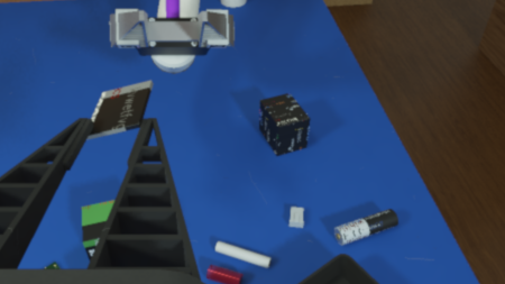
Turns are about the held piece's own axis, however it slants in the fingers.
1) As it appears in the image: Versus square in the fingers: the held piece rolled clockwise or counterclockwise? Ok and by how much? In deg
16.1° counterclockwise
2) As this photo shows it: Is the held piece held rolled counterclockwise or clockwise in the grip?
Counterclockwise
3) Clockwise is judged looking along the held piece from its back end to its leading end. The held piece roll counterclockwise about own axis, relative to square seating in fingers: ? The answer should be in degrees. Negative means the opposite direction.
16.1
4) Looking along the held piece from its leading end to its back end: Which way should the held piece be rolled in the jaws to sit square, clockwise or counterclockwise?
Counterclockwise
